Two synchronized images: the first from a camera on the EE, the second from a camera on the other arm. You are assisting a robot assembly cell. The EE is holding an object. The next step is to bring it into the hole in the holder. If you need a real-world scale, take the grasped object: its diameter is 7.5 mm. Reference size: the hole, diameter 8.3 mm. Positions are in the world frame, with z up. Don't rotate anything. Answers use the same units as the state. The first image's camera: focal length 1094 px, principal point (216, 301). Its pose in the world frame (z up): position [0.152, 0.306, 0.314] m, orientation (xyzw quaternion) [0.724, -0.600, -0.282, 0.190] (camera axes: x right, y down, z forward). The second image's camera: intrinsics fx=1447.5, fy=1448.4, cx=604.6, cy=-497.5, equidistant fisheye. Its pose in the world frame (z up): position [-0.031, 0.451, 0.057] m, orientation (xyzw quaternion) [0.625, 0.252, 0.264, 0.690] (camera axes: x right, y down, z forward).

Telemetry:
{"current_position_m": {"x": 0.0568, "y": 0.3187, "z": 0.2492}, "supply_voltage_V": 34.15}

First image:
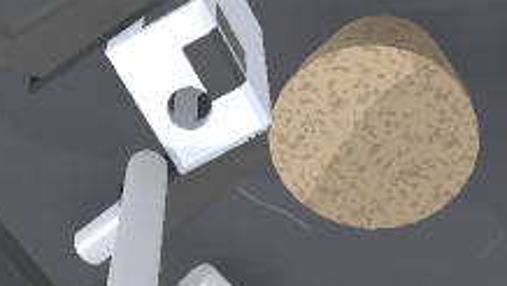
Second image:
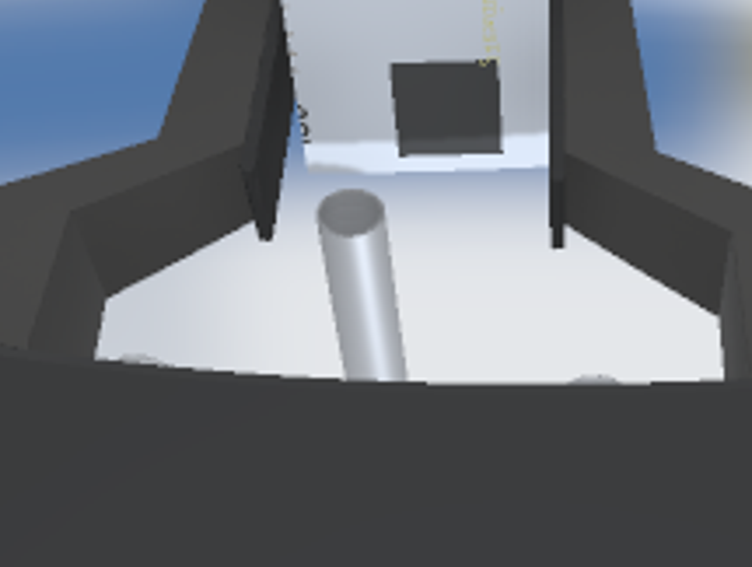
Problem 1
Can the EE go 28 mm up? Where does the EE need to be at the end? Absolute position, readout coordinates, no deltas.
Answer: {"x": 0.0568, "y": 0.3187, "z": 0.2772}

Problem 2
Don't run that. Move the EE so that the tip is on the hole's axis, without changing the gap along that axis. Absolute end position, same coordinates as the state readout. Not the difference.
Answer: {"x": 0.0692, "y": 0.3127, "z": 0.2461}
